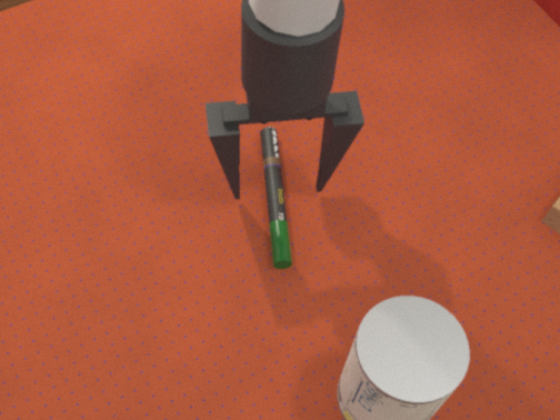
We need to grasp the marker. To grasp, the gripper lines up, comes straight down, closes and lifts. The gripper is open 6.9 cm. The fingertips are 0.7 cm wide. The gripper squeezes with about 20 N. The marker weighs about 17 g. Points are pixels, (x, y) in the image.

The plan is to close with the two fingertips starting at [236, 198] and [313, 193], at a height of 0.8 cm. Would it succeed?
Yes
